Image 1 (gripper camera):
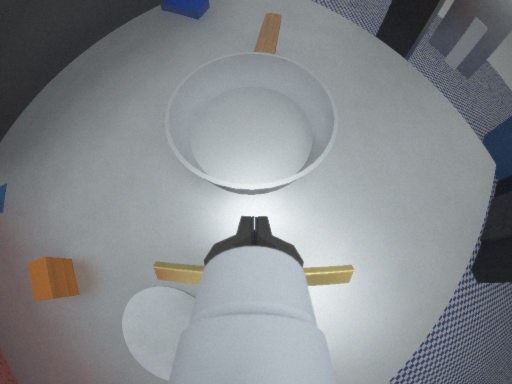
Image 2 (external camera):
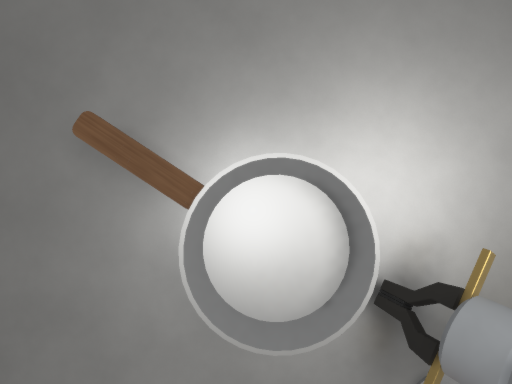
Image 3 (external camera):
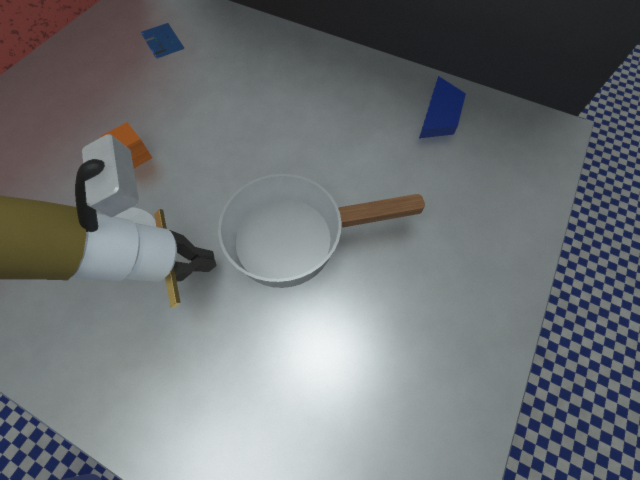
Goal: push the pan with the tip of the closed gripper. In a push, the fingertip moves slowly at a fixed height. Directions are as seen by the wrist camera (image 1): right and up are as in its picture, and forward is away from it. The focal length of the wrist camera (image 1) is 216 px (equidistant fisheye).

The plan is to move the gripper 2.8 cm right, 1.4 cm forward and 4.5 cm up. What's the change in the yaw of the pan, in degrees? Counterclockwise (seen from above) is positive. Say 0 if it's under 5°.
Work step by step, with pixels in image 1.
The push goes from [254, 224] to [285, 170].
In image 1, it goes mostly up.
The center of mass is at [252, 117].
The push's line passes right of the center of mass.
Pushing up, right of the center of mass, turns it counterclockwise.
Answer: 13

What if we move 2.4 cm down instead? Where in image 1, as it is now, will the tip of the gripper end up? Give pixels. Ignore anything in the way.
[254, 253]

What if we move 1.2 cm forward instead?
[254, 222]

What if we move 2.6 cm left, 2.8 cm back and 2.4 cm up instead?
[216, 196]

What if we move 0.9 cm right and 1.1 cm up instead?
[265, 211]
